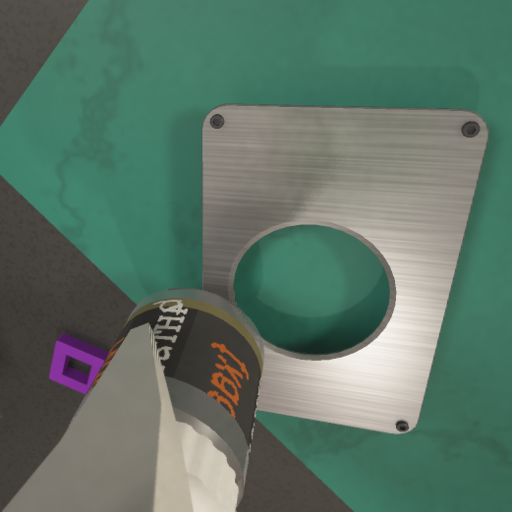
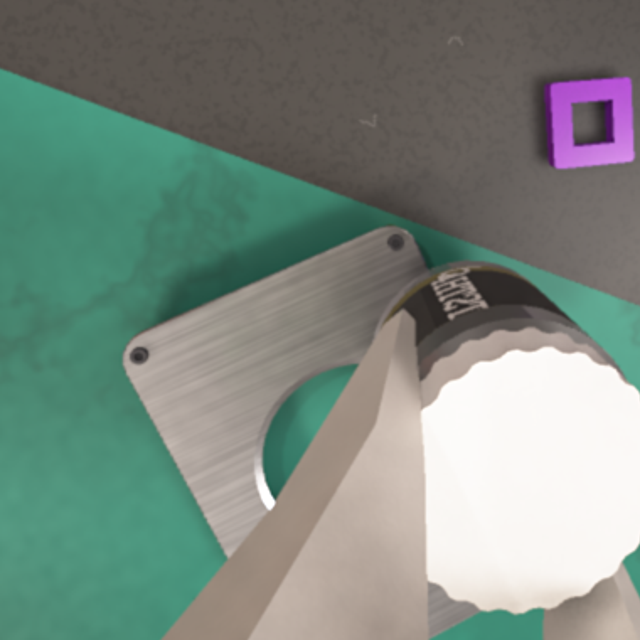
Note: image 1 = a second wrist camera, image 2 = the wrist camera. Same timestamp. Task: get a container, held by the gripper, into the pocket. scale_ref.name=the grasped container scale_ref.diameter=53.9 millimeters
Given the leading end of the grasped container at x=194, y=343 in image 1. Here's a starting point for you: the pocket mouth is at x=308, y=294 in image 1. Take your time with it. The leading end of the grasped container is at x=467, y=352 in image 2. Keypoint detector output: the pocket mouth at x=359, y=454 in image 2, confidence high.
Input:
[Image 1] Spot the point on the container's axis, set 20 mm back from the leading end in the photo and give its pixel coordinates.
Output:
x=181, y=379
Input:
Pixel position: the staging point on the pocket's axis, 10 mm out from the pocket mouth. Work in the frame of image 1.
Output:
x=306, y=309
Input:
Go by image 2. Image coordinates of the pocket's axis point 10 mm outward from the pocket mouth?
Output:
x=361, y=472
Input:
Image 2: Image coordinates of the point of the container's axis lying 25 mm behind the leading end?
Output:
x=484, y=387
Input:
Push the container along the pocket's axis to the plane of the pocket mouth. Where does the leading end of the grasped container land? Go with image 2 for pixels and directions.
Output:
x=458, y=337
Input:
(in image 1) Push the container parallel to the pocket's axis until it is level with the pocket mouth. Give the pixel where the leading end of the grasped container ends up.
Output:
x=201, y=325
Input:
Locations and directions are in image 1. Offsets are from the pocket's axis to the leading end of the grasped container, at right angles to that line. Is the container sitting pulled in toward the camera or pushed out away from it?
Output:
Pushed out away from the camera, 27 mm.
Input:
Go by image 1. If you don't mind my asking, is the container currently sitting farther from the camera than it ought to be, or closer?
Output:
farther
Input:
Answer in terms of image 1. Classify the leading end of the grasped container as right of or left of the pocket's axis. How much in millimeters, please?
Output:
36 mm left
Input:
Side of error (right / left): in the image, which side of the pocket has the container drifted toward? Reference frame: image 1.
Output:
Left
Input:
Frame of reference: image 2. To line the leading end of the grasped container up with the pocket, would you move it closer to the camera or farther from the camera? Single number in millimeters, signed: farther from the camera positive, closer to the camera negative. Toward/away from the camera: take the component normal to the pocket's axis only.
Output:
25
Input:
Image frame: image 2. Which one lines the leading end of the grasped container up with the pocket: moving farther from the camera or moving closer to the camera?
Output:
Farther
